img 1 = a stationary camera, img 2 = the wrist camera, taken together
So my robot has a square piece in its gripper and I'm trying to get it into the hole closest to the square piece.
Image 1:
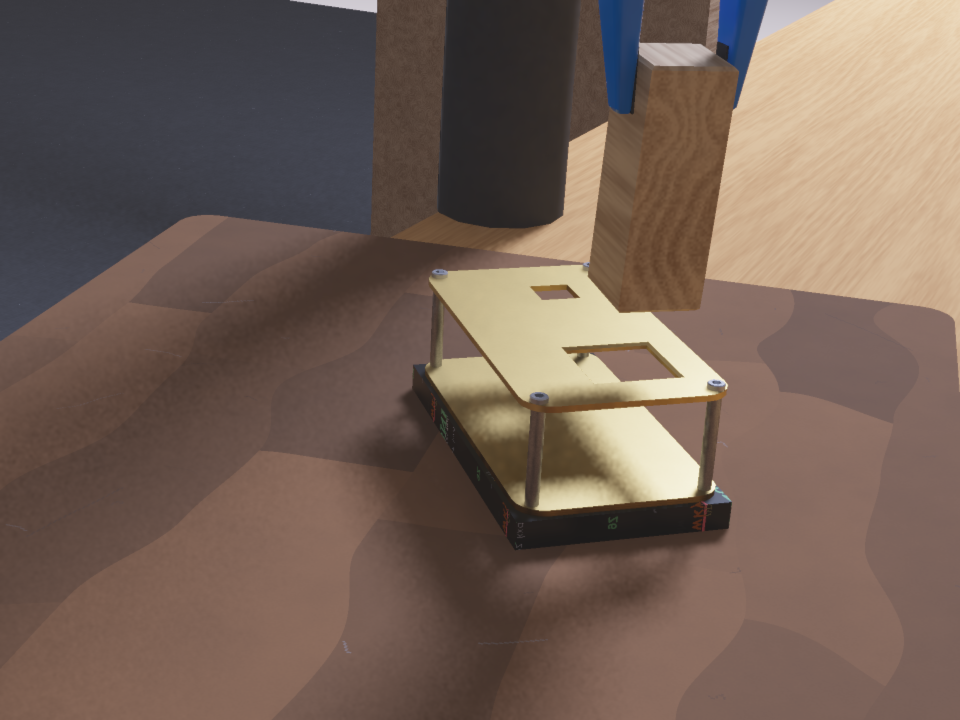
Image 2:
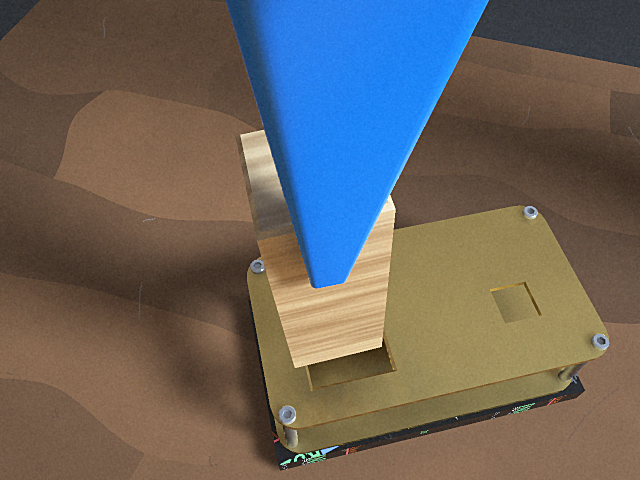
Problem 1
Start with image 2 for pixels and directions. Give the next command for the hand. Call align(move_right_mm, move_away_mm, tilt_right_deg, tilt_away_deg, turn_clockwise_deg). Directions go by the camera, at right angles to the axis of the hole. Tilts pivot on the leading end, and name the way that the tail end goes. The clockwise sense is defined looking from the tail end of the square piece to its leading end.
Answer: align(5.9, 4.2, 3, 2, 0)
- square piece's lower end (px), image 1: [642, 295]
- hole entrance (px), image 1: [621, 362]
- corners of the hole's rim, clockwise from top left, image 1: [564, 348], [646, 342], [681, 376], [595, 382]
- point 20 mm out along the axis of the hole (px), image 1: [626, 308]
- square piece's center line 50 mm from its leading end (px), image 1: [663, 155]
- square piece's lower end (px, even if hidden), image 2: [328, 318]
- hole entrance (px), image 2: [343, 339]
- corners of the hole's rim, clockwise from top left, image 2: [295, 312], [371, 296], [394, 368], [312, 387]
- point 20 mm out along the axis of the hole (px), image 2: [345, 317]
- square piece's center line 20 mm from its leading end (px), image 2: [325, 293]
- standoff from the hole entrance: 27.3 mm
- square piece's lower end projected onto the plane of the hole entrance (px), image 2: [327, 349]
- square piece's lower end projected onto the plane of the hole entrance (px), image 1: [635, 369]

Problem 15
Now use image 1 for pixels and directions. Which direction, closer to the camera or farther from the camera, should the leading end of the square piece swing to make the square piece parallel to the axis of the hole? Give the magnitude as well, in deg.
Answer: closer, 3°
